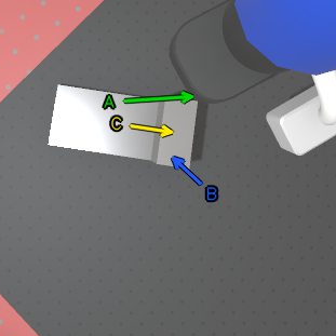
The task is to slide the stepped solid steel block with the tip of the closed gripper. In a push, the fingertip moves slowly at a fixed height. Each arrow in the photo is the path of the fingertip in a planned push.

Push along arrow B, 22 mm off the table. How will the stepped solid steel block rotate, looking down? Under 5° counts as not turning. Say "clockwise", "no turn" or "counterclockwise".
no turn
